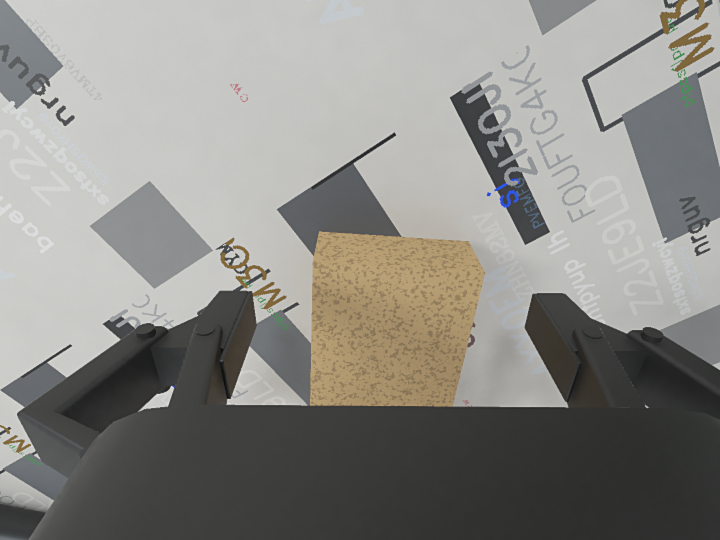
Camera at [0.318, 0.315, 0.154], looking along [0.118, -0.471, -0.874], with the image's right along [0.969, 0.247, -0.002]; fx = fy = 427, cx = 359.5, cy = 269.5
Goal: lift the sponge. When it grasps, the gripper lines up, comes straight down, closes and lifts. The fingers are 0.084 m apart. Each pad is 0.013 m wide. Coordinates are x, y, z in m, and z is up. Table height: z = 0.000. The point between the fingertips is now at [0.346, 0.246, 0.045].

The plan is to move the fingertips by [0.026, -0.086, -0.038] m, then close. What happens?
It's held firmly, and lifts cleanly.

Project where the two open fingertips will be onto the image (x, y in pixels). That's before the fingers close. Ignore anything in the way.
[302, 417] and [474, 418]

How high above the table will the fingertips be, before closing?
0.008 m

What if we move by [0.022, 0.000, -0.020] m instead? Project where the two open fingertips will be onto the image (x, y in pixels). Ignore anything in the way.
[328, 289] and [565, 291]

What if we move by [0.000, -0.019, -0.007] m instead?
[251, 342] and [496, 344]

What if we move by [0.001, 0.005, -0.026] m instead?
[275, 257] and [512, 258]

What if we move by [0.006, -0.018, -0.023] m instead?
[277, 316] and [500, 317]

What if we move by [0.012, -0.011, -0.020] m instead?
[294, 307] and [525, 309]

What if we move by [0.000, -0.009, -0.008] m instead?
[256, 316] and [508, 318]

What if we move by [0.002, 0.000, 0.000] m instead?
[262, 310] and [535, 312]
